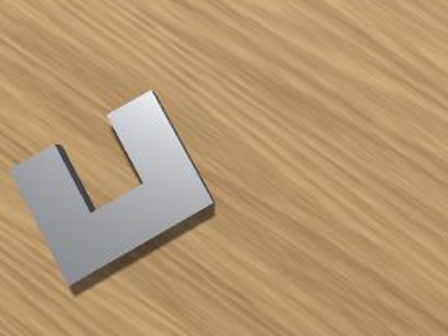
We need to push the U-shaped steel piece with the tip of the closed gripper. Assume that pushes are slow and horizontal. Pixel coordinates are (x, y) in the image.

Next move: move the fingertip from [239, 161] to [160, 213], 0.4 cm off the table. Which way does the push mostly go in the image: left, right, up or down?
left

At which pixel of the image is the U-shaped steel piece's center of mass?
[116, 192]

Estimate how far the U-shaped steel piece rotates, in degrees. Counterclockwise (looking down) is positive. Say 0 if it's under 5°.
-21
